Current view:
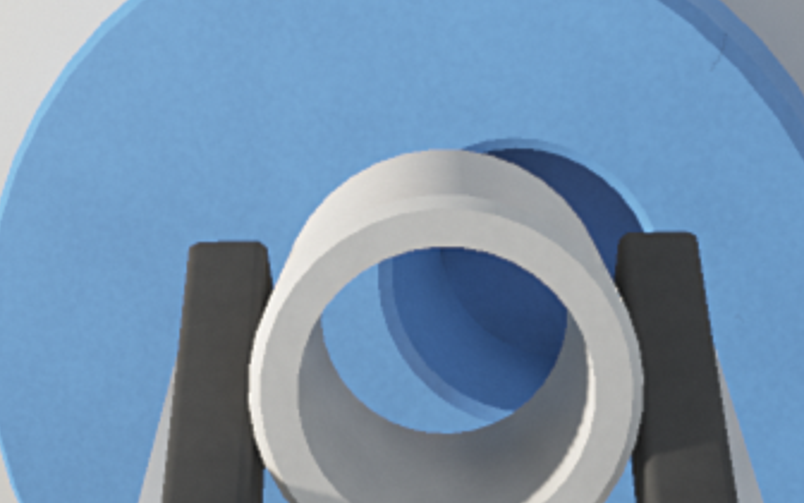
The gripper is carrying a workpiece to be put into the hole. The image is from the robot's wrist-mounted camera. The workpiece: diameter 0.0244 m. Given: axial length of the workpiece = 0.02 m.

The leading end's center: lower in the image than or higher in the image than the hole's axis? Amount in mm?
4.2 mm higher
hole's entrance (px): [519, 284]
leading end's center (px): [444, 312]
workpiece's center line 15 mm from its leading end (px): [445, 369]
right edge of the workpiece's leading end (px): [608, 313]
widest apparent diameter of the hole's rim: 273 px
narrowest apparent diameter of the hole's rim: 258 px
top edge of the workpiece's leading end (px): [444, 149]
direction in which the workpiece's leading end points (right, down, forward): [0.00, -0.08, 1.00]
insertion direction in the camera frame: [0.24, -0.09, 0.97]
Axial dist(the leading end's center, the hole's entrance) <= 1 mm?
no
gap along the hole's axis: 27.5 mm
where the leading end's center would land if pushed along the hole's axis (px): [513, 238]
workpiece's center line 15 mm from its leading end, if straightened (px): [391, 369]
